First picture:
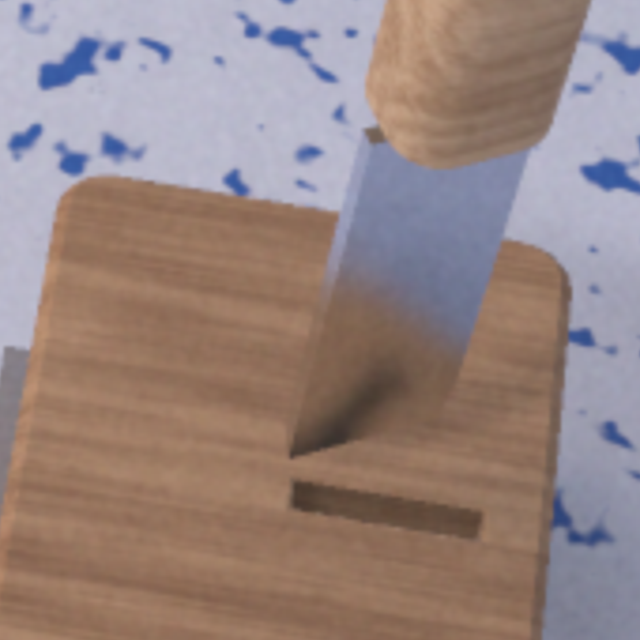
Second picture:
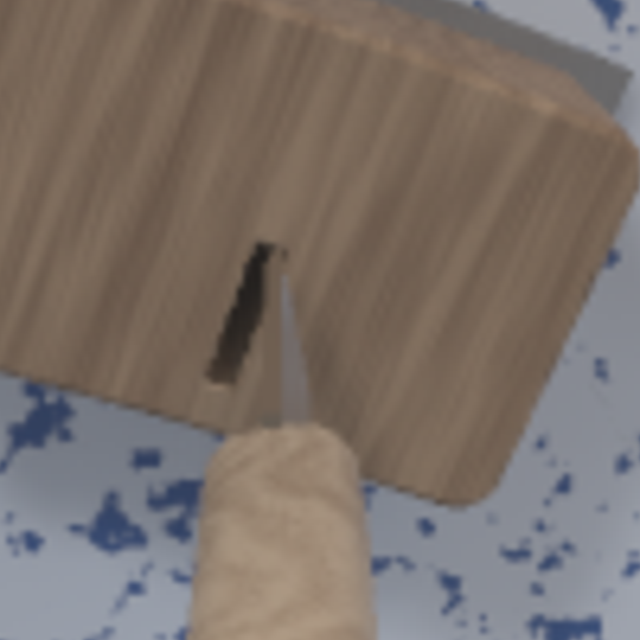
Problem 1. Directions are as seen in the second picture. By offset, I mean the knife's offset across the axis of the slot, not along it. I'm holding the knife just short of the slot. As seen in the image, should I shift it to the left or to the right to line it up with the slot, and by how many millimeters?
To the left, 5.8 mm
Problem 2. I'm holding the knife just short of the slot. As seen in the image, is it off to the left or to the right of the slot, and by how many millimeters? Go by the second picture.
To the right, 5.8 mm
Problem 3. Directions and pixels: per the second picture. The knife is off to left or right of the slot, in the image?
Right
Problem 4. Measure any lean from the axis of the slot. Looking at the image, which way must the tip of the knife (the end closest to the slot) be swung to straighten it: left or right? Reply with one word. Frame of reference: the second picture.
left
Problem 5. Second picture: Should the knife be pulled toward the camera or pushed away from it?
pushed
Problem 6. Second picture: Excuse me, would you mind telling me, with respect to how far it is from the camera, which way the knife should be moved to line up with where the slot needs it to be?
Farther from the camera
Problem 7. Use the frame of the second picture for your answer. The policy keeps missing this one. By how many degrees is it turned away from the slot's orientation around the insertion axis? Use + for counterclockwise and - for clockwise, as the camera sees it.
30°
